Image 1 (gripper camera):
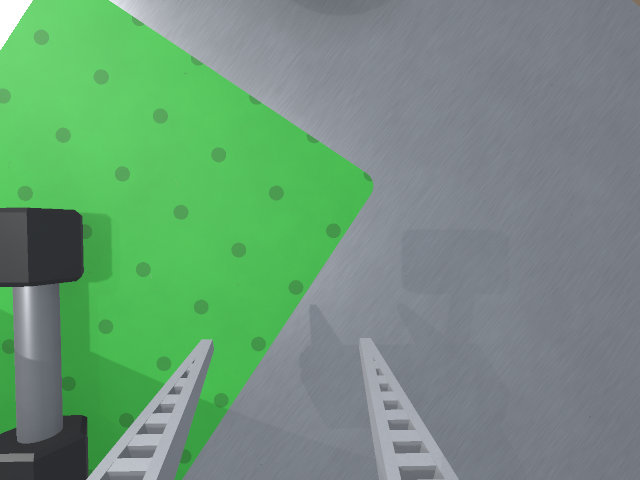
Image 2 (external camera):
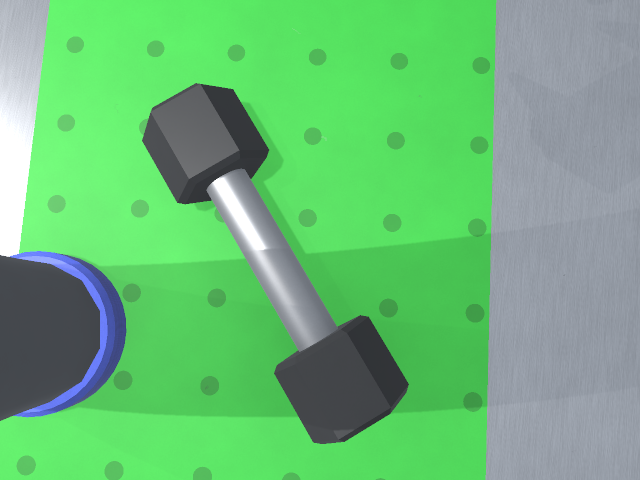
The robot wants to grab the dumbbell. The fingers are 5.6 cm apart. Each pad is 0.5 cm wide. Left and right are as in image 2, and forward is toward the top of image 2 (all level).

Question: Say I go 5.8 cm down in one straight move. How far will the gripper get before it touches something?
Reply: All the way
